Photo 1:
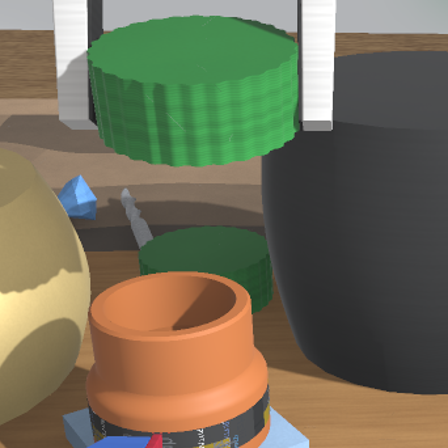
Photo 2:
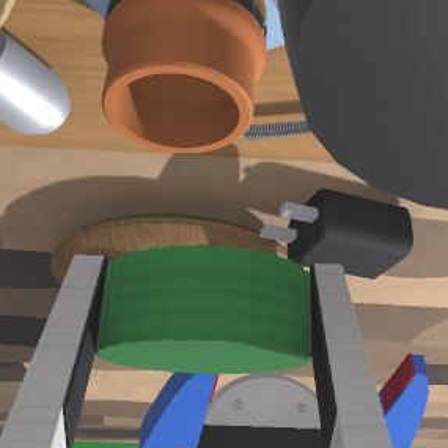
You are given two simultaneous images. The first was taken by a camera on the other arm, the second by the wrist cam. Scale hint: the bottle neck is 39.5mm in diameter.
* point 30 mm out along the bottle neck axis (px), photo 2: (166, 215)

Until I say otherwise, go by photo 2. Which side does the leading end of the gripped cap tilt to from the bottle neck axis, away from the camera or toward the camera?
toward
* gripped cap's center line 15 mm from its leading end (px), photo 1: (194, 59)
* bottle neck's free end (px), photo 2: (177, 113)
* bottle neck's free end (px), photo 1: (170, 302)
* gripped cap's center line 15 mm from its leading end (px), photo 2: (205, 346)
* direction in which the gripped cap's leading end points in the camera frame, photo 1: [-0.02, 0.82, 0.58]
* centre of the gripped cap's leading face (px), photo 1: (200, 124)
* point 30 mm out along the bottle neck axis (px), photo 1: (157, 185)
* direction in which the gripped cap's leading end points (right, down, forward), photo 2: [0.01, -0.88, 0.47]
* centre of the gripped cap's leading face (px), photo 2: (209, 276)
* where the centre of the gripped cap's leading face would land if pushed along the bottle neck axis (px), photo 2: (220, 116)
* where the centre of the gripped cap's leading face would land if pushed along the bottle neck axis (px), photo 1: (215, 301)
